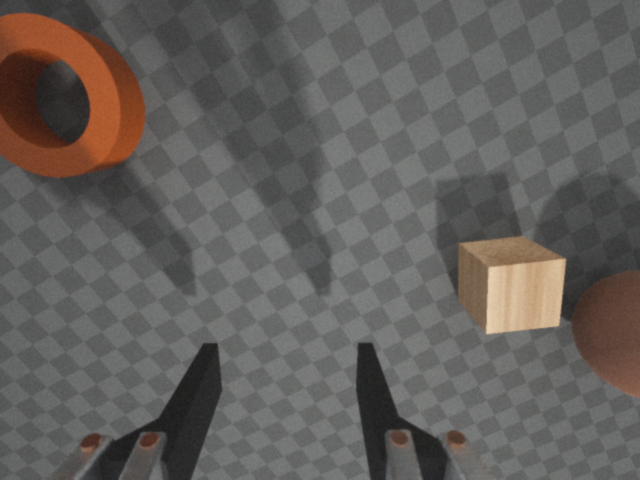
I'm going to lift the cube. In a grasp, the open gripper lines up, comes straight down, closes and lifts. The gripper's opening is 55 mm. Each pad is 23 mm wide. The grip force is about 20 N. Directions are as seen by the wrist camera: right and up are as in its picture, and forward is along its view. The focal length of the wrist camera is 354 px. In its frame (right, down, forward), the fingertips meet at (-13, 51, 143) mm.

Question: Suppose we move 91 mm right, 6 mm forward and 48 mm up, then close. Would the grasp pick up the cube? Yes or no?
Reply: Yes
